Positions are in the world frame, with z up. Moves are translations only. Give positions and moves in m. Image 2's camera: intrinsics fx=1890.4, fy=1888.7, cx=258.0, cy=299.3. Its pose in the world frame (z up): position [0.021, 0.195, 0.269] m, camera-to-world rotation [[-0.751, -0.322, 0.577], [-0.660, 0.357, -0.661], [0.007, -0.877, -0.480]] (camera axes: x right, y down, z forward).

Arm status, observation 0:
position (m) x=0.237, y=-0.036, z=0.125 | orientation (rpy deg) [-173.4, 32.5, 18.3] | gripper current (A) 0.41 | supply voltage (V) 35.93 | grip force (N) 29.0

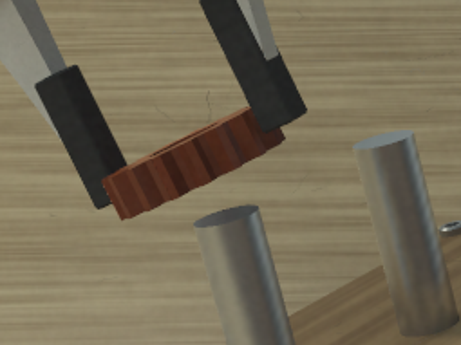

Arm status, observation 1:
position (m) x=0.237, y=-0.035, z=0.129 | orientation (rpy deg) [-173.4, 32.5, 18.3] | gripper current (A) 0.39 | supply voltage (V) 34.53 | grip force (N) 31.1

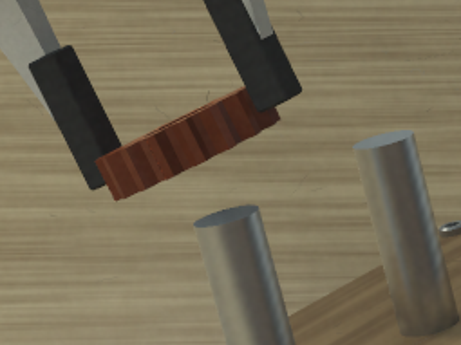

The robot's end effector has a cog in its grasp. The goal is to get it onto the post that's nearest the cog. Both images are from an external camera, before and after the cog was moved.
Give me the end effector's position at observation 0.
x=0.237, y=-0.036, z=0.125
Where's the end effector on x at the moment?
0.237 m
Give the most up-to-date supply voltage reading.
34.53 V
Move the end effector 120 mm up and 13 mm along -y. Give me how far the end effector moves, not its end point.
x=0.000, y=-0.013, z=0.120
